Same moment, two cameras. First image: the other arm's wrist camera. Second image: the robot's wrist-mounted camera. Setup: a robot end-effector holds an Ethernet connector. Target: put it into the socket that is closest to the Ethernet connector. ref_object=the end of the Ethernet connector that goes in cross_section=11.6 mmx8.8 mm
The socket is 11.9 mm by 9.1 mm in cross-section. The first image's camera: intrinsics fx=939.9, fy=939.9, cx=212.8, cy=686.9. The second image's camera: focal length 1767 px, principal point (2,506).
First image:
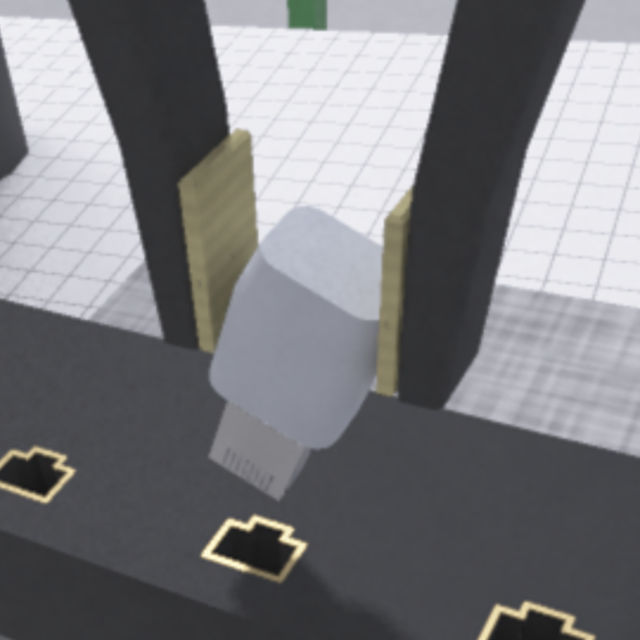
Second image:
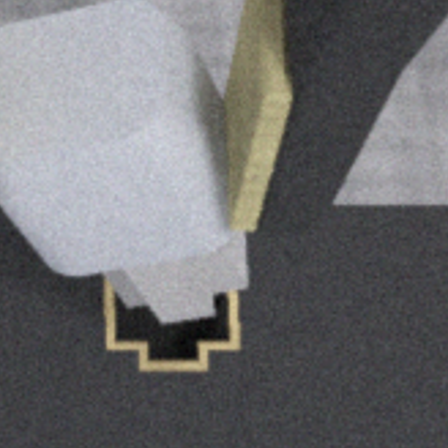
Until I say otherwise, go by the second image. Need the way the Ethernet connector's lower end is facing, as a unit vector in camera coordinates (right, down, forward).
[0.36, 0.30, 0.88]

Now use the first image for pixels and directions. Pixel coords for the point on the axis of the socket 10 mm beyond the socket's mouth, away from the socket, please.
(249,500)

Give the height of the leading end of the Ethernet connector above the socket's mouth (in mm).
15

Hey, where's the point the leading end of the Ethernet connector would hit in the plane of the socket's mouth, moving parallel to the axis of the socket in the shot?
(260,540)

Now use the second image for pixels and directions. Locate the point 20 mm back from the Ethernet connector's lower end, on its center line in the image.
(123,168)

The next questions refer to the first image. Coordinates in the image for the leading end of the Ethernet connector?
(254,465)

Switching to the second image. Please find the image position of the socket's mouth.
(171,312)

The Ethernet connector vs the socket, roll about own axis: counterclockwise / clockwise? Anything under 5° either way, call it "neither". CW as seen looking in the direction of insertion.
neither

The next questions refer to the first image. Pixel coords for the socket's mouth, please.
(254,550)

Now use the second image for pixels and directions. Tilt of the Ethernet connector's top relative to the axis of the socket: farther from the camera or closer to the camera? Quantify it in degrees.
5° closer

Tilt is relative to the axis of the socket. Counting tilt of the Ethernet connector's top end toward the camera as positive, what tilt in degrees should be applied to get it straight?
-5°

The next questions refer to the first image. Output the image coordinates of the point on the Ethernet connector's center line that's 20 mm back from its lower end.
(297,361)

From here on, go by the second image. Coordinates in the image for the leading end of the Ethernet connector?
(186,267)

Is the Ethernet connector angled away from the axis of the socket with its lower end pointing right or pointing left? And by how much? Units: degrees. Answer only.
21° right

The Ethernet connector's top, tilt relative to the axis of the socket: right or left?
left

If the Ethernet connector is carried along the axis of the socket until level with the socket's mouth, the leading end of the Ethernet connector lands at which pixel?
(172,332)
